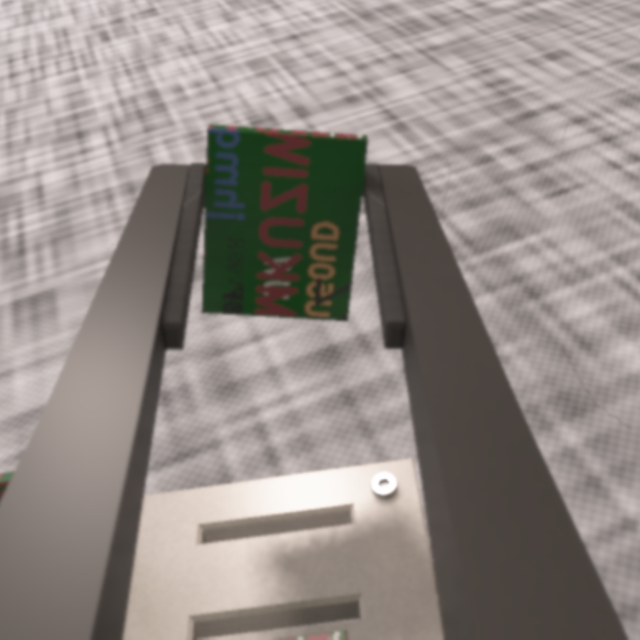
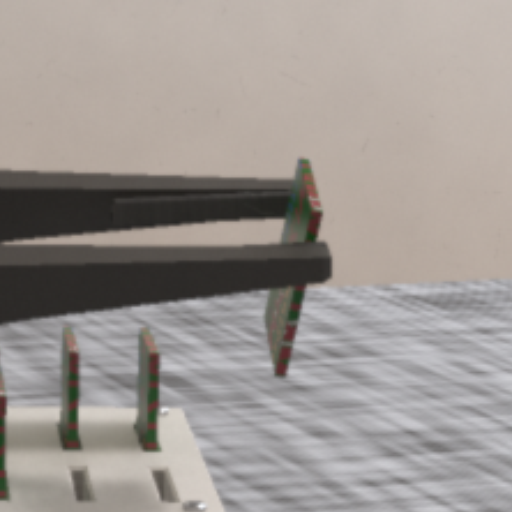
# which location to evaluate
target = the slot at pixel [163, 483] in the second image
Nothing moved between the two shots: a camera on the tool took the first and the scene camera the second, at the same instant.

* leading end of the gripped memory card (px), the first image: (275, 314)
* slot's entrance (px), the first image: (275, 524)
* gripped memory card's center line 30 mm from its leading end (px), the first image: (287, 143)
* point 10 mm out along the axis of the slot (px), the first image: (263, 483)
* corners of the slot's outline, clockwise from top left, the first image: (201, 527), (350, 506), (351, 521), (200, 541)
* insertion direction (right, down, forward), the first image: [0.16, 0.85, 0.50]
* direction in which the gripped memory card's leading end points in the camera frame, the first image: [-0.08, 0.92, 0.38]
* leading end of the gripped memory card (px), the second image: (274, 347)
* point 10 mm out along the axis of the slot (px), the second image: (165, 431)
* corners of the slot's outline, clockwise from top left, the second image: (150, 467), (164, 467), (176, 501), (162, 501)
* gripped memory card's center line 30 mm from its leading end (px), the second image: (308, 194)
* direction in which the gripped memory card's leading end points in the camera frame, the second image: [-0.18, 0.82, 0.54]
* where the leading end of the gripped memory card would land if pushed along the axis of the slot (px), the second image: (267, 491)
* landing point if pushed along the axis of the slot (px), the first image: (302, 429)
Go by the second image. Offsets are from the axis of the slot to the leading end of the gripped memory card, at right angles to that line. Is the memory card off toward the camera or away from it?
toward
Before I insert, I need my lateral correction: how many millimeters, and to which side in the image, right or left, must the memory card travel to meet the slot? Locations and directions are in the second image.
19 mm, left
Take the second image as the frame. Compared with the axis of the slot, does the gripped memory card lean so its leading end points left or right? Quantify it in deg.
left, 9°
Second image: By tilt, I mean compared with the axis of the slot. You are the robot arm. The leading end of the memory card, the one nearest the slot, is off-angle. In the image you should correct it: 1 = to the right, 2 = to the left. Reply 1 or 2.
1
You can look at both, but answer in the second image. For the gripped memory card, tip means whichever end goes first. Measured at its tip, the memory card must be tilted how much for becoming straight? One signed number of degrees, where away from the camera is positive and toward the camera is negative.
-13°
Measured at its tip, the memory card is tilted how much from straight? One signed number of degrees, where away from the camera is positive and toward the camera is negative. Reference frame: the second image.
+13°
